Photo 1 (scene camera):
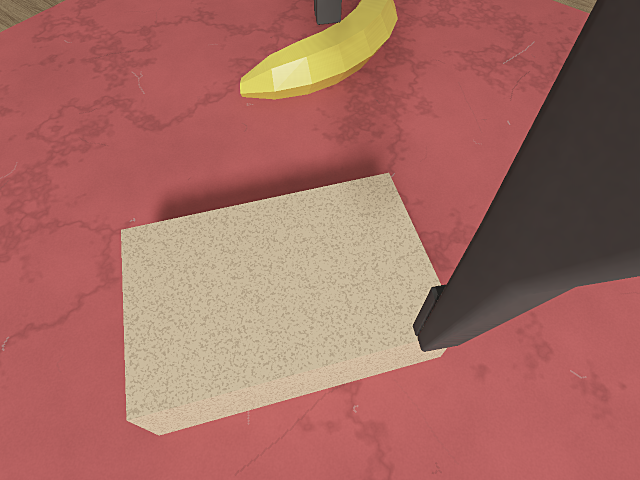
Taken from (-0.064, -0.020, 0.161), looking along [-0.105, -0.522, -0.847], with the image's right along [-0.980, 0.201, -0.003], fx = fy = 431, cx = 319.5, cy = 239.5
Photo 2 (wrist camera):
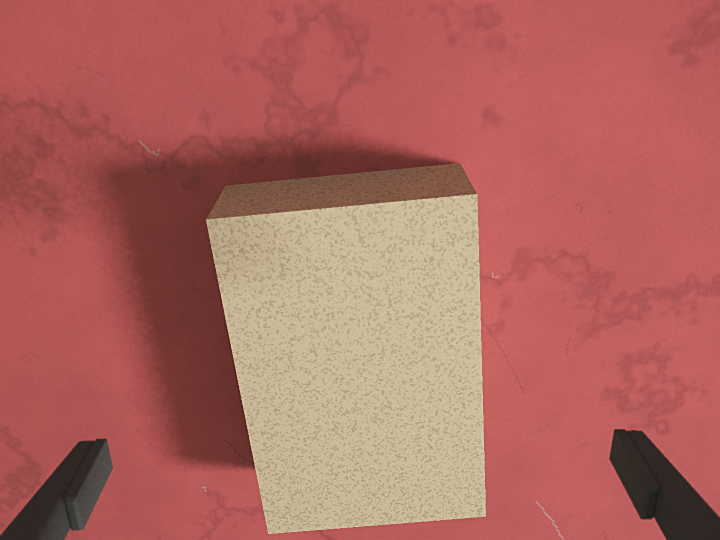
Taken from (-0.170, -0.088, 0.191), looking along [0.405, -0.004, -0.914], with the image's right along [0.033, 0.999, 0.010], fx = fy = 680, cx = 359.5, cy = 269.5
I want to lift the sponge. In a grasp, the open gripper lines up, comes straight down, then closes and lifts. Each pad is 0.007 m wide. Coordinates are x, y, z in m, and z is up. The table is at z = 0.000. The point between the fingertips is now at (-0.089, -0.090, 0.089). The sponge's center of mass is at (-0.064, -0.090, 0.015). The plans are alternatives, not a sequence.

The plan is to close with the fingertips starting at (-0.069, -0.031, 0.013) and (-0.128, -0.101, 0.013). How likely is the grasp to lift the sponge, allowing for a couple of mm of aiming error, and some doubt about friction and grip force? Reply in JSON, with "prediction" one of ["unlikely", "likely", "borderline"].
{"prediction": "unlikely"}

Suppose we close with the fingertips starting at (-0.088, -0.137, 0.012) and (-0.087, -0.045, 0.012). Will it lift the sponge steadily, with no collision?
Yes.

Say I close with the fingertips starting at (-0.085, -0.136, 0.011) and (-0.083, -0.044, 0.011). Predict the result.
It's held firmly, and lifts cleanly.

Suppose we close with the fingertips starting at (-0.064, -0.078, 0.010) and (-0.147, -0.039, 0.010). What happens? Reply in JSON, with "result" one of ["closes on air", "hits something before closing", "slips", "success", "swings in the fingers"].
{"result": "hits something before closing"}

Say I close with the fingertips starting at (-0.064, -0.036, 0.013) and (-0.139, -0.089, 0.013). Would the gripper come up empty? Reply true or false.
true

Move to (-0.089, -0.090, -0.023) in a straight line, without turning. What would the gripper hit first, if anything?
The table

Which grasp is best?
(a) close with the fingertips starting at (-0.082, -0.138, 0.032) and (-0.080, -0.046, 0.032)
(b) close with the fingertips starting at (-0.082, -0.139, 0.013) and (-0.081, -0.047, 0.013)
(b)

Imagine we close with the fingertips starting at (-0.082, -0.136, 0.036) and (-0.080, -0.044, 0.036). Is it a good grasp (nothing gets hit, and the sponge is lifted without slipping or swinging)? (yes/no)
no

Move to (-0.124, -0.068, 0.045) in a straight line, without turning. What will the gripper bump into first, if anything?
Nothing

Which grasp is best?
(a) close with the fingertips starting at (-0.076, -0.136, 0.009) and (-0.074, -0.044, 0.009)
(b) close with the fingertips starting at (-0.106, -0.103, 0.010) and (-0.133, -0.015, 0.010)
(a)

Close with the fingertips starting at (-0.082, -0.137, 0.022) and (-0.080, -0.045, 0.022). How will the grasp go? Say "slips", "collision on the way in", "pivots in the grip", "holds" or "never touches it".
holds

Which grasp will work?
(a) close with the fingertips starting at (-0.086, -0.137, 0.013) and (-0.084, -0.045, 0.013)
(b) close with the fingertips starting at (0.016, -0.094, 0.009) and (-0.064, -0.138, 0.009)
(a)
